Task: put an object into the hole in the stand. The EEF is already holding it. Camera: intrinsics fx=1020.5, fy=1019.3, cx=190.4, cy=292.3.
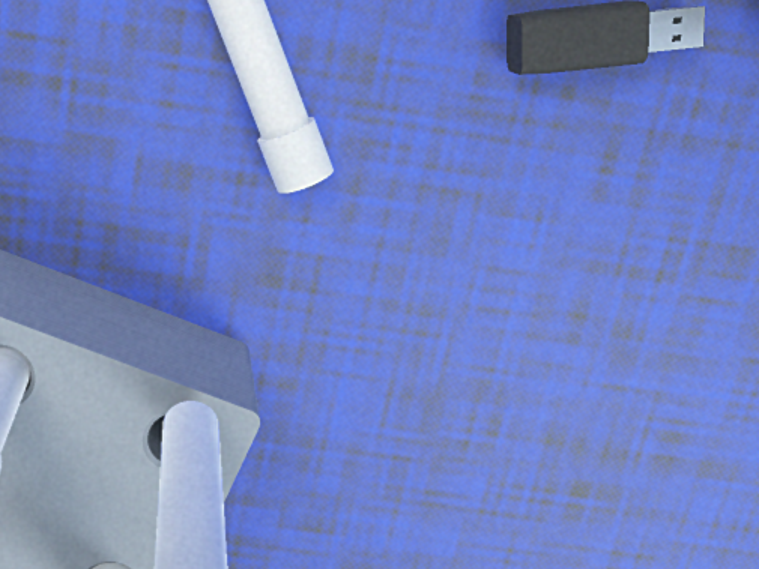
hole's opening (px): (176, 441)
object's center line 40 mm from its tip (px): (190, 535)
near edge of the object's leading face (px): (191, 401)
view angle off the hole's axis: 26°
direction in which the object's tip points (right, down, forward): [0.00, -0.31, 0.95]
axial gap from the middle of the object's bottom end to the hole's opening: 6.5 mm
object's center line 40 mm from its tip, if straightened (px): (190, 535)
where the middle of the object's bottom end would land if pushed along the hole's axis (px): (190, 410)

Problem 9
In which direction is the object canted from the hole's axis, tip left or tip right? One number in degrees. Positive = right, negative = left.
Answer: 0

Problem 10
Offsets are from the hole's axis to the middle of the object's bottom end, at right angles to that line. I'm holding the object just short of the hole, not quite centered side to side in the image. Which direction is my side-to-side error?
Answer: Rightward.

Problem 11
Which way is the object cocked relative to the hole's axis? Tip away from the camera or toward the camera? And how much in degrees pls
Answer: 0°

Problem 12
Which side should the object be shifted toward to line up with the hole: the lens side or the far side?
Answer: the far side

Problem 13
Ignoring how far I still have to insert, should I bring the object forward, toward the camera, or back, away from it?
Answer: I should bring it back.
